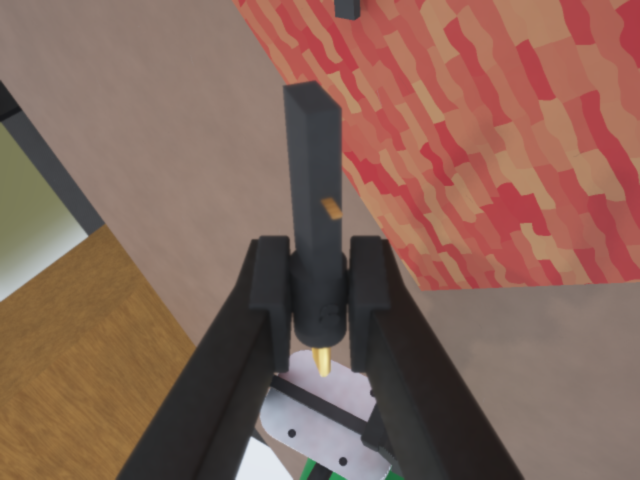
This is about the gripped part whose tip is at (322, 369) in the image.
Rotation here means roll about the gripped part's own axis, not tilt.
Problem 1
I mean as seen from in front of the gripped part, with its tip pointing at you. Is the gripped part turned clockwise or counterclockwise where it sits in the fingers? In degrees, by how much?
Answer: clockwise, 20°
